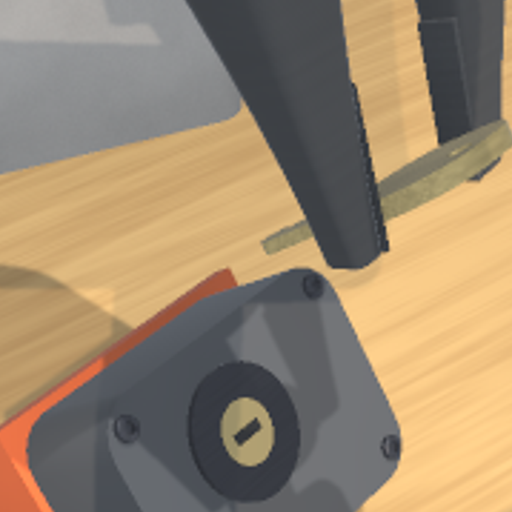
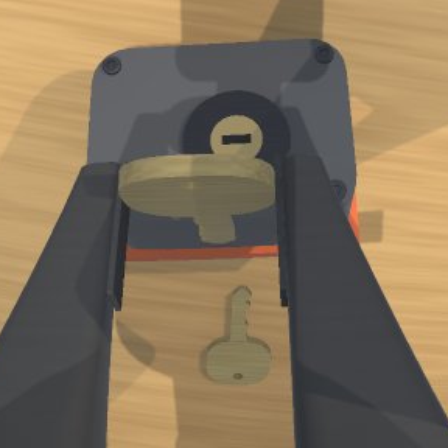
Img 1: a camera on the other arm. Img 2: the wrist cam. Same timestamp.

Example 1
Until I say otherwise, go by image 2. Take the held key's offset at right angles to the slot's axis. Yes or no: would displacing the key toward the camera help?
No
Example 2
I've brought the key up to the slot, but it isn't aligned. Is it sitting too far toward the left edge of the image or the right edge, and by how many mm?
The left edge, 9.3 mm
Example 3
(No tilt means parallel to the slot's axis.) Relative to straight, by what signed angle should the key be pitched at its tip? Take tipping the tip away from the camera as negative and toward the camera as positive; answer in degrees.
+2.7°
